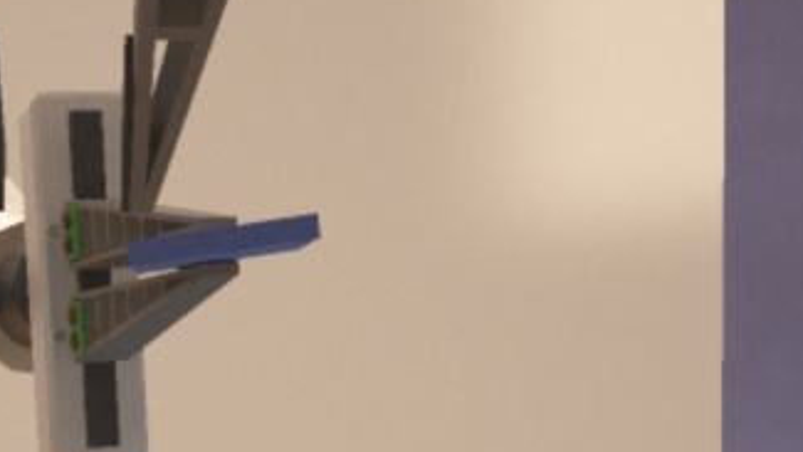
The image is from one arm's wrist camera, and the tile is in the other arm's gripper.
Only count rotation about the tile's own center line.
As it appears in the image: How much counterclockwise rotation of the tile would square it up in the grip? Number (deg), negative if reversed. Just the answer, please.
-5
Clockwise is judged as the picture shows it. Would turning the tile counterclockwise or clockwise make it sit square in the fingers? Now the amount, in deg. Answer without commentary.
Clockwise, 5°
